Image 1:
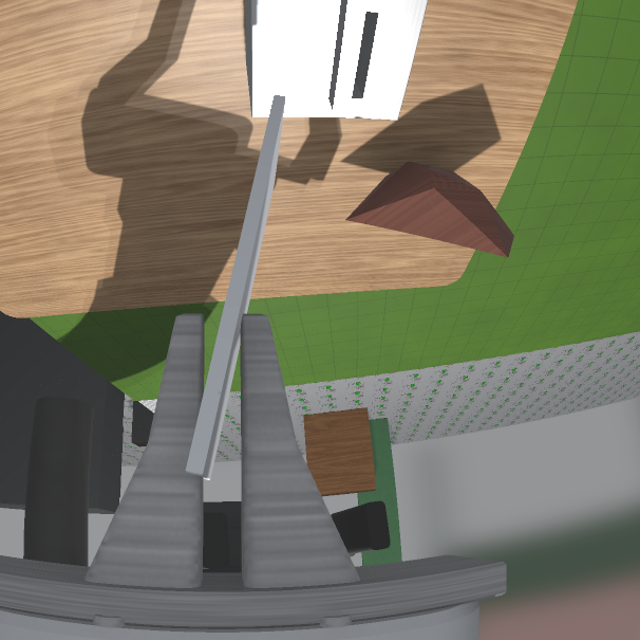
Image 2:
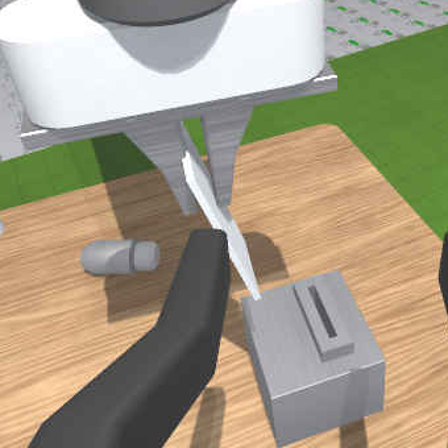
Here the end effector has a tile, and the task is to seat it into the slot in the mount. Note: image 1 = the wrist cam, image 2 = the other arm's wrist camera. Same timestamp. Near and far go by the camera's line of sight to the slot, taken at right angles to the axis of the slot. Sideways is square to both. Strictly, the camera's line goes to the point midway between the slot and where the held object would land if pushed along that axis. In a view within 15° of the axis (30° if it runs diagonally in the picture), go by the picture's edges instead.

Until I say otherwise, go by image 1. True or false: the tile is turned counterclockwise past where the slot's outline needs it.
False
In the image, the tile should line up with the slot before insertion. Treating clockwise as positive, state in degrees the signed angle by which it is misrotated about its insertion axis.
+3°
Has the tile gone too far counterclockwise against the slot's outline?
No
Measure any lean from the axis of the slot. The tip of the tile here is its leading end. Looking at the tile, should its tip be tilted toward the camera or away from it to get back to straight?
away
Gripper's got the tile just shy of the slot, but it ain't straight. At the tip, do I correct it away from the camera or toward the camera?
Away
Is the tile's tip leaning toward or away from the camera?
It's leaning toward the camera.
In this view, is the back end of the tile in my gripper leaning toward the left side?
Yes
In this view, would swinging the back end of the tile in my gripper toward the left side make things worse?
Yes
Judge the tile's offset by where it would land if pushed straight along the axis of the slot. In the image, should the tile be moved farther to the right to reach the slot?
Yes
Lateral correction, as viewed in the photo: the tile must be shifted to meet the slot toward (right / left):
Right
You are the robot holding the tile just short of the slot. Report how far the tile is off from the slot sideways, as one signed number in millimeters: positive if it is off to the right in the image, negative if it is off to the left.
-30.2 mm
